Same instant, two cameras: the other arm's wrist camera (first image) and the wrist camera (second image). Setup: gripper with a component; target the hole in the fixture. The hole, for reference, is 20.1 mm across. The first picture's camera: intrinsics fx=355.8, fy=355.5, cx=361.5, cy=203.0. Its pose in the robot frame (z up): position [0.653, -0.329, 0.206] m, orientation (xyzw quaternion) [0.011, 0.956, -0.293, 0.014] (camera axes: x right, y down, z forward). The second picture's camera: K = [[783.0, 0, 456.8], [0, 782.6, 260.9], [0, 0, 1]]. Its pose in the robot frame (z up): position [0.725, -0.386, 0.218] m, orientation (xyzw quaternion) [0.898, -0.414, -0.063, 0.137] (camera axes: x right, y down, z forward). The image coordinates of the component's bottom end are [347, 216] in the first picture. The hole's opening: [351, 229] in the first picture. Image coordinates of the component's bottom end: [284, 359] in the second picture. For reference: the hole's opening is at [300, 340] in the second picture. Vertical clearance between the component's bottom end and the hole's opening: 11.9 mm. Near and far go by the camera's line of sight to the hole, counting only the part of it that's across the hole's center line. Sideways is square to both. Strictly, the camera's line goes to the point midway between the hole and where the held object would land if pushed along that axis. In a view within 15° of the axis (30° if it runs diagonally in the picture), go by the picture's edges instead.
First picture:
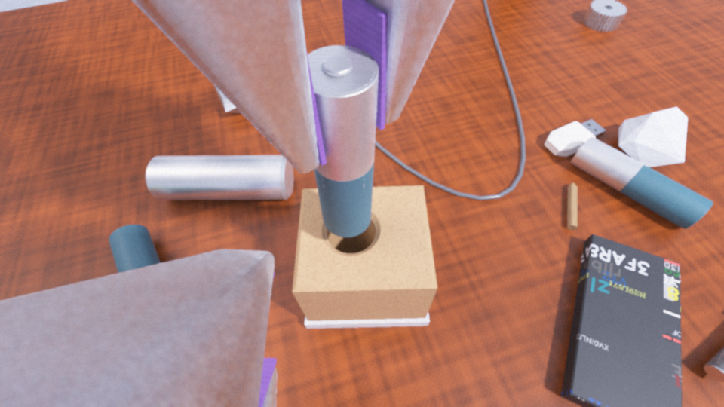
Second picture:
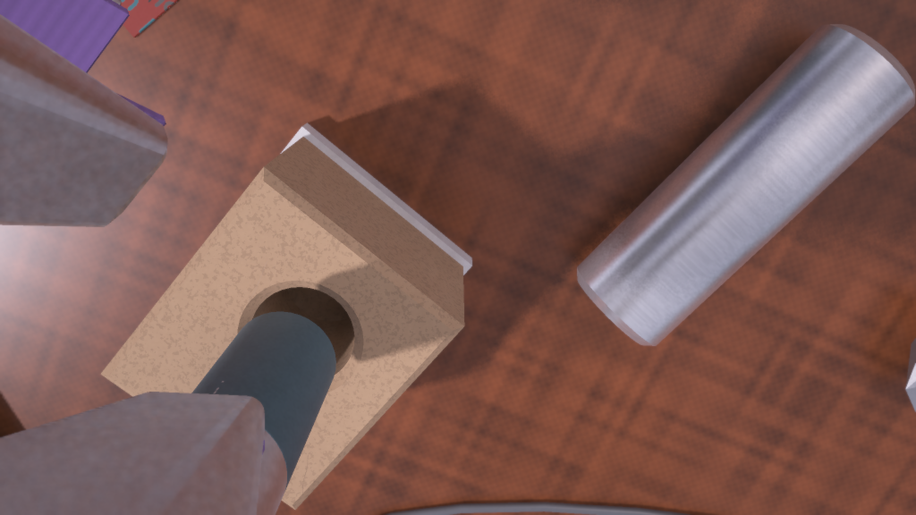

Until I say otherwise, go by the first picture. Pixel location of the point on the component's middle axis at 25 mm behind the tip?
[344, 176]

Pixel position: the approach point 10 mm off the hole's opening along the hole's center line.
[349, 216]

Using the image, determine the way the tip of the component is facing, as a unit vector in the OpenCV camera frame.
[0.00, 0.54, 0.84]

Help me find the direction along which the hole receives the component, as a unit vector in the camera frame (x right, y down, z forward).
[0.03, 0.56, 0.83]

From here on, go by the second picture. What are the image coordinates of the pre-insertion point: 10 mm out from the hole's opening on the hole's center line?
[289, 362]

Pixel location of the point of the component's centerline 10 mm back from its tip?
[269, 385]

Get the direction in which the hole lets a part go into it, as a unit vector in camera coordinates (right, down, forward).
[0.00, -0.30, 0.95]

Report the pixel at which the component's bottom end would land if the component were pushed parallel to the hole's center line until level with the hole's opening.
[298, 333]

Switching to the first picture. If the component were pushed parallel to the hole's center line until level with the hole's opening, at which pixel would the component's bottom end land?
[349, 231]

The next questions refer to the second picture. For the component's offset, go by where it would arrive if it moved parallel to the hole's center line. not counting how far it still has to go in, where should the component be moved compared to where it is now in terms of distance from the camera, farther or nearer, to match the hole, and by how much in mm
farther, 1.1 mm

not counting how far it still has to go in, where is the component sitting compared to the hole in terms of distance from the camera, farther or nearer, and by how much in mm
nearer, 1.1 mm

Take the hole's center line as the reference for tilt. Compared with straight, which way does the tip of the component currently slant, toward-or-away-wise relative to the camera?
Toward the camera

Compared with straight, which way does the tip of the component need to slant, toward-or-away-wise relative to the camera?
Away from the camera

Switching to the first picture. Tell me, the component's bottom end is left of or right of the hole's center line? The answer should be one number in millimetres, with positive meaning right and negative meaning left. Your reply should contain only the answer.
-1.0

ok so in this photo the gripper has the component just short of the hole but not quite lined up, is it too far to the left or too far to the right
too far to the left
